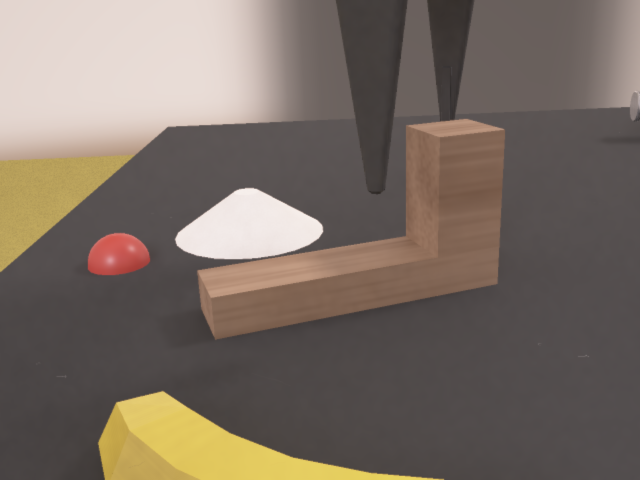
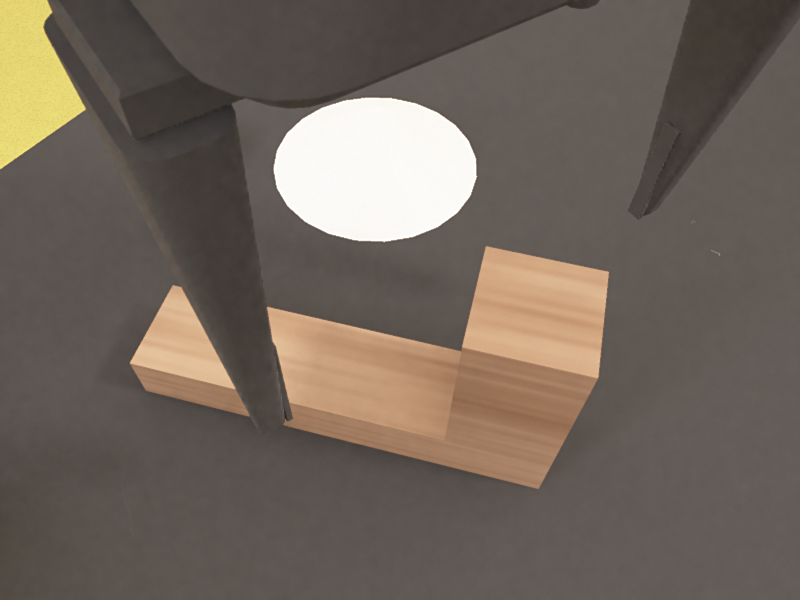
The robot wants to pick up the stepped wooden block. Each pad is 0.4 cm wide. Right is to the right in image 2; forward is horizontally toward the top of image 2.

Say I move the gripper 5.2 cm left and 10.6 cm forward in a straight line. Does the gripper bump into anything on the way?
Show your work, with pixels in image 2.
Path of the gripper's tip: (478, 303) to (304, 44)
Height above the table: 5.7 cm to 5.7 cm
Nothing is in the way.
Answer: No.
